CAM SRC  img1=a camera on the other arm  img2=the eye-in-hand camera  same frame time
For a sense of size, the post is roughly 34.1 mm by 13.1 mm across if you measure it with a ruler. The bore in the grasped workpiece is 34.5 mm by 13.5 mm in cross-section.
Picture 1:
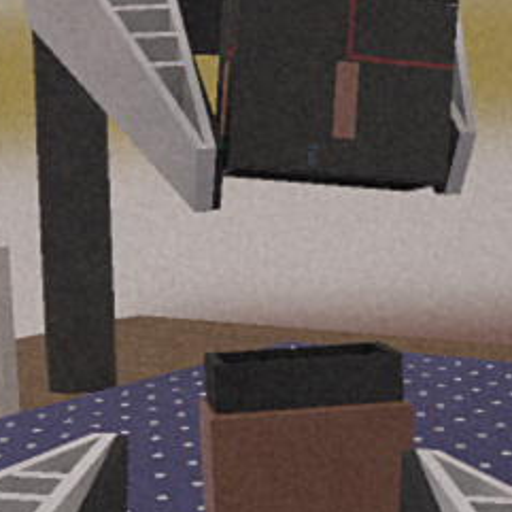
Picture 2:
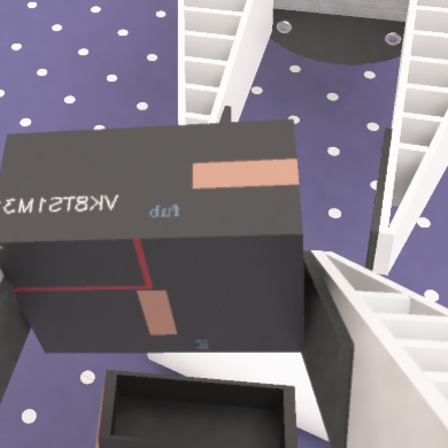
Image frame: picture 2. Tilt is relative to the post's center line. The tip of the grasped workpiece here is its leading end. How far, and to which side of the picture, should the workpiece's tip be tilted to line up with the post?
7° to the left

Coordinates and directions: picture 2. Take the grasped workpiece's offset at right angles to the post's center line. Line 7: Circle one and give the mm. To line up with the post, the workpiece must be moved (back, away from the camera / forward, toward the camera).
Forward, toward the camera, 2 mm

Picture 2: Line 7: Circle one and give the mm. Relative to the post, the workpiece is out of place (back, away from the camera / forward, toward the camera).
Back, away from the camera, 2 mm

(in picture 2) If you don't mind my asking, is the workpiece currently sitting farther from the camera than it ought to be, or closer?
farther

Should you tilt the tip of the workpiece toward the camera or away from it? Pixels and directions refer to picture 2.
toward

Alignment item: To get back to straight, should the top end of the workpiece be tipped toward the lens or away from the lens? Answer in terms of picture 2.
The top end should be tipped 5° away from the lens.

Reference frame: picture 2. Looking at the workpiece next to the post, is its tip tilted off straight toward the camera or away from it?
Its tip is tilted off away from the camera.

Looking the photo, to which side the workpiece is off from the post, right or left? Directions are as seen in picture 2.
Left

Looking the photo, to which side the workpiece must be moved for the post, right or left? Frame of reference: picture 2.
Right

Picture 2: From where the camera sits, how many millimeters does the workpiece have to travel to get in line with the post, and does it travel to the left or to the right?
5 mm, to the right

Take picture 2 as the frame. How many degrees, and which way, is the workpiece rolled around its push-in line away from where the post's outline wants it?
2° counterclockwise.

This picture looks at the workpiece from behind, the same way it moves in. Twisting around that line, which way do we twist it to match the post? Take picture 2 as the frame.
Clockwise.
